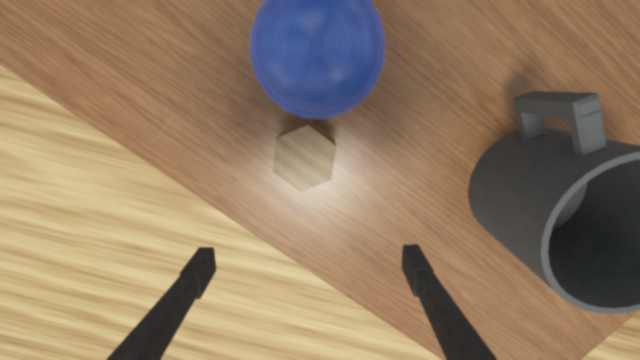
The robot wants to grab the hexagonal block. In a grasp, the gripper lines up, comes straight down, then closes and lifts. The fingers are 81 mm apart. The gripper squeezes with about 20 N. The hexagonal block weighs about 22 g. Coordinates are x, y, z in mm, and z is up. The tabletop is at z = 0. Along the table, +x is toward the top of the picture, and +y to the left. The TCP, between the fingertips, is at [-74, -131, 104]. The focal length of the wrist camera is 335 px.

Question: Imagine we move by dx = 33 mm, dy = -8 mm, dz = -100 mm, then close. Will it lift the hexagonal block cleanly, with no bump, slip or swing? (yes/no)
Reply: yes

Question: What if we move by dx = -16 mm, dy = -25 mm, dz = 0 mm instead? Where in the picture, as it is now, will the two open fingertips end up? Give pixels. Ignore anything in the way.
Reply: [275, 290] and [456, 288]

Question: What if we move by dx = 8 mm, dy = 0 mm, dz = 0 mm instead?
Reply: [214, 241] and [402, 239]
